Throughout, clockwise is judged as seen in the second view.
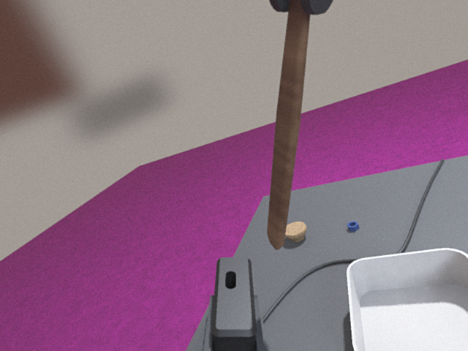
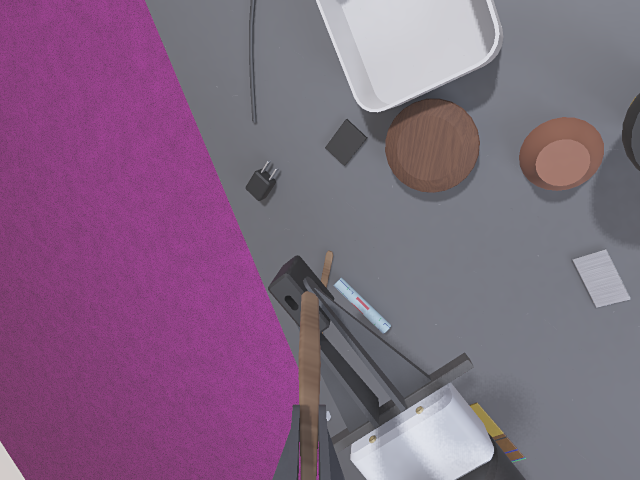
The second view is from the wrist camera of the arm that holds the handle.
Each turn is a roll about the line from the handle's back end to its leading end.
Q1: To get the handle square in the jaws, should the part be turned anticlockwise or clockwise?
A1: anticlockwise
